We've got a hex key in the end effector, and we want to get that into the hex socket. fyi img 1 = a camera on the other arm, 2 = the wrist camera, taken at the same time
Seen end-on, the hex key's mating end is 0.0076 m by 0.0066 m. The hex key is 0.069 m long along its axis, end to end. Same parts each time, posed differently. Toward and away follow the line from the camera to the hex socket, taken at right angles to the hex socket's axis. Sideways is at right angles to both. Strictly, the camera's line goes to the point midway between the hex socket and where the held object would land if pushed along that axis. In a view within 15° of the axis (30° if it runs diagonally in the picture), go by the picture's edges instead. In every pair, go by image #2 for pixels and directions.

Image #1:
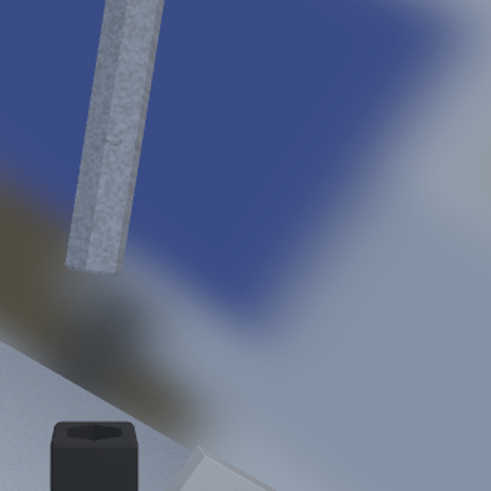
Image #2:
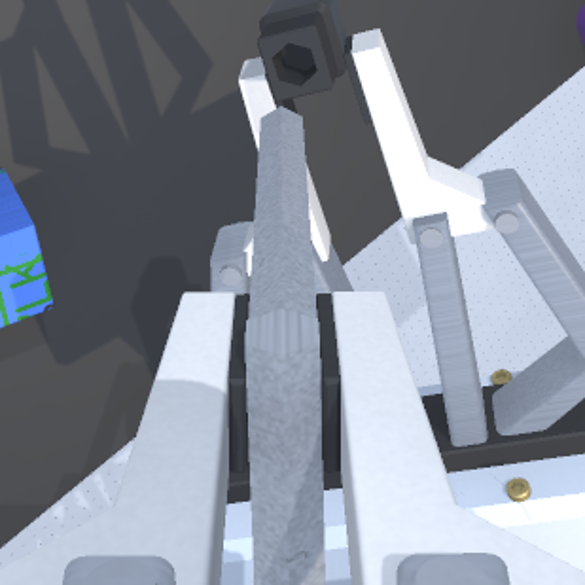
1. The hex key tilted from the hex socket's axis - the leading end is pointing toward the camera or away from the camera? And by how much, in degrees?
away, 5°
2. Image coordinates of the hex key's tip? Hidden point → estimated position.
[281, 128]
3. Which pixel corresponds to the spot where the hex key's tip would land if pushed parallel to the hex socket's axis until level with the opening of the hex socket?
[299, 83]

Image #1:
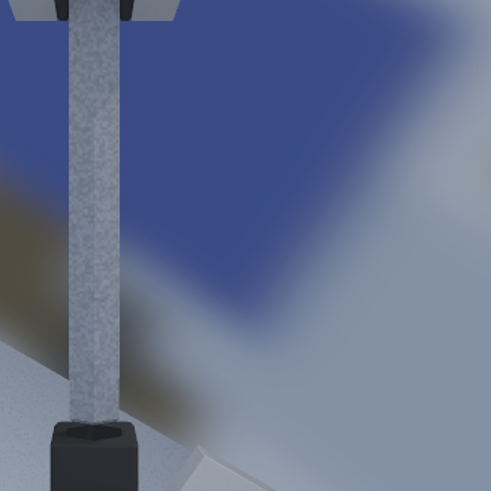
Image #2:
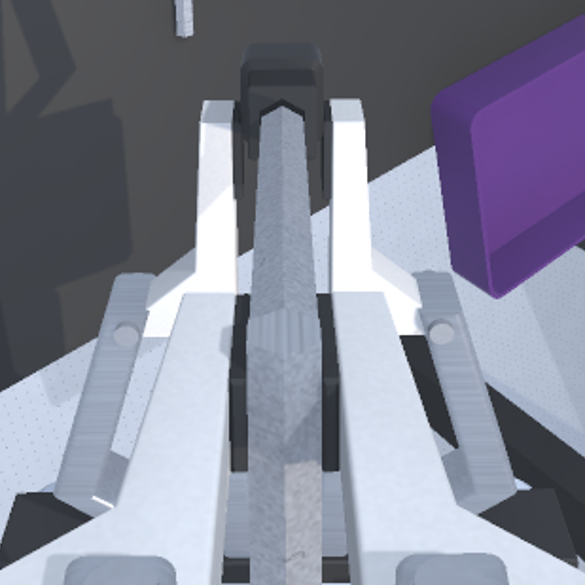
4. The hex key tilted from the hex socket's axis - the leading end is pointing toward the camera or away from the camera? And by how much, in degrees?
0°
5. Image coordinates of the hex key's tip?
[282, 128]
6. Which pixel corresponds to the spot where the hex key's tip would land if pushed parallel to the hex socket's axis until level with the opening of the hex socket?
[282, 124]

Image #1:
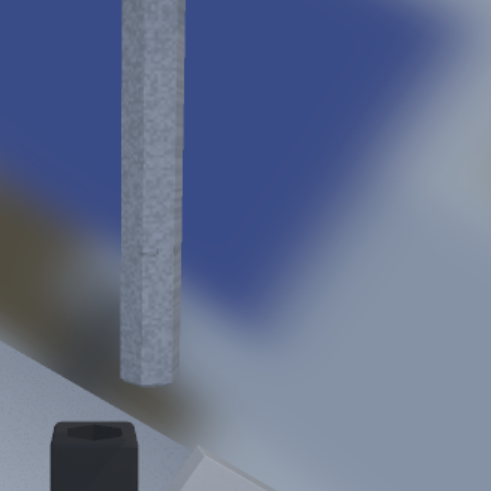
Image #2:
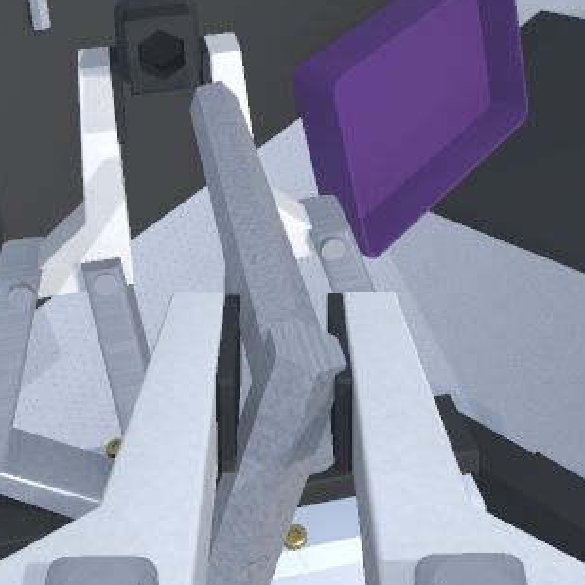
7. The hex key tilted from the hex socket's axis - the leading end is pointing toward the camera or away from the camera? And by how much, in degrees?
toward, 6°
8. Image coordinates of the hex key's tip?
[213, 102]
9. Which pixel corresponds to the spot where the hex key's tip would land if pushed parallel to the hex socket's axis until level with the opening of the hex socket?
[207, 87]
